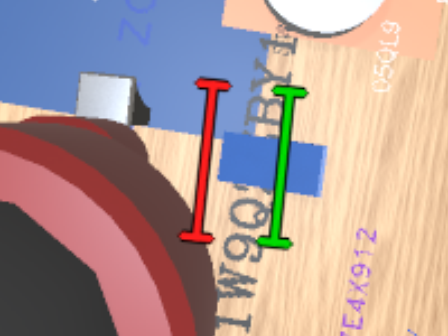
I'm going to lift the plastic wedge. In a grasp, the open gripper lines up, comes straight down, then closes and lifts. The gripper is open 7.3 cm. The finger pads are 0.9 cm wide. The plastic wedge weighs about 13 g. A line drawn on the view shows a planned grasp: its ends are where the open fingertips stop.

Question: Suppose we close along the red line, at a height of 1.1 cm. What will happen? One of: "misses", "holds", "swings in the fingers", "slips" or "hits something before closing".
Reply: misses
